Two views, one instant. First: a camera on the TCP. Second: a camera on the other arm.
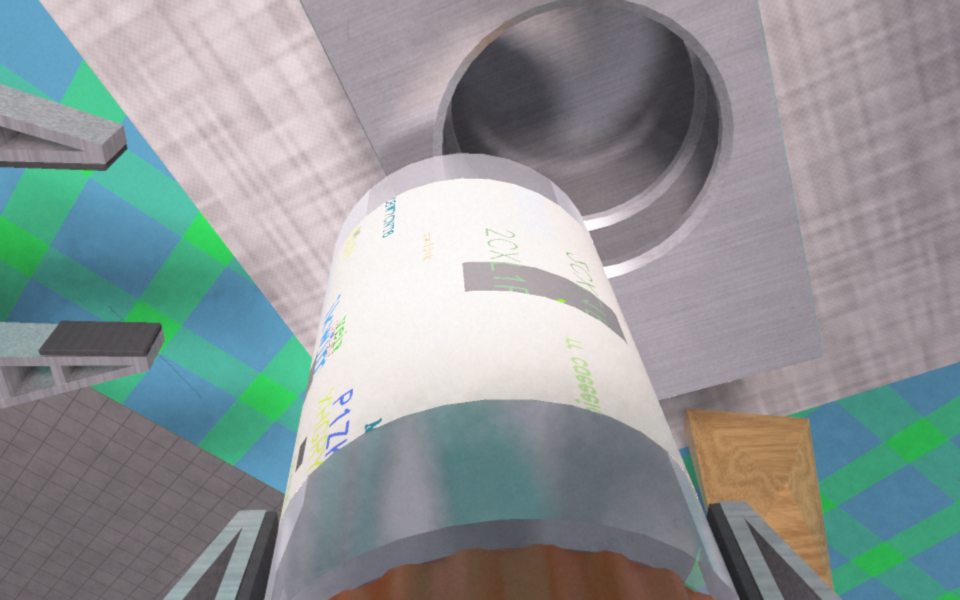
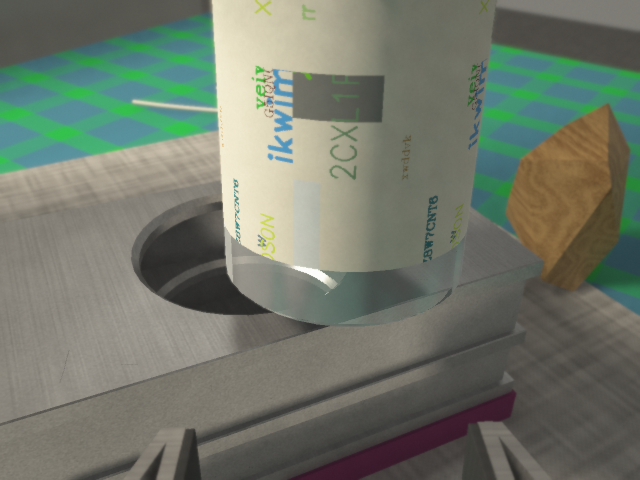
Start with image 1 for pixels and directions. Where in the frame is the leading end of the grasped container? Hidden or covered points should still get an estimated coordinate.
(464, 272)
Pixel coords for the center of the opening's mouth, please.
(581, 154)
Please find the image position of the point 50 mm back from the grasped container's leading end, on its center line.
(477, 411)
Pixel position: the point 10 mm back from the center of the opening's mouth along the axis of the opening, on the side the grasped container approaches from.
(584, 171)
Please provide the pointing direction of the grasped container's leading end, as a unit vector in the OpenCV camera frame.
[-0.07, -0.54, 0.84]
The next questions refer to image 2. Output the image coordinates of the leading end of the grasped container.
(343, 265)
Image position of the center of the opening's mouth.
(246, 244)
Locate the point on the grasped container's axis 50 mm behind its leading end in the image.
(350, 78)
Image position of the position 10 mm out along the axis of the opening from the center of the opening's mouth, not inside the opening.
(245, 216)
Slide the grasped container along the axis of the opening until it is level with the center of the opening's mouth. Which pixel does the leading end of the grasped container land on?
(341, 294)
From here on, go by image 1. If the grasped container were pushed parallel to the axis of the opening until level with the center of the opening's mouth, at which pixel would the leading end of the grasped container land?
(466, 252)
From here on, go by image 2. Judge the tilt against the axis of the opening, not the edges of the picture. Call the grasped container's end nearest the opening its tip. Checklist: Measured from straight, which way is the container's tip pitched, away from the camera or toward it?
The tip is pitched 6° toward the camera.
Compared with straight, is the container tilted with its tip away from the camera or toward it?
It's tilted with its tip toward the camera.
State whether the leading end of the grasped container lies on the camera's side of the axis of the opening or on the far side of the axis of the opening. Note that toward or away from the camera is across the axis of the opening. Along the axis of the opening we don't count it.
Camera's side
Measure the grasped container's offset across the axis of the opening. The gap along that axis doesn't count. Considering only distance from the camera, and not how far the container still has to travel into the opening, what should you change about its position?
Move it farther from the camera
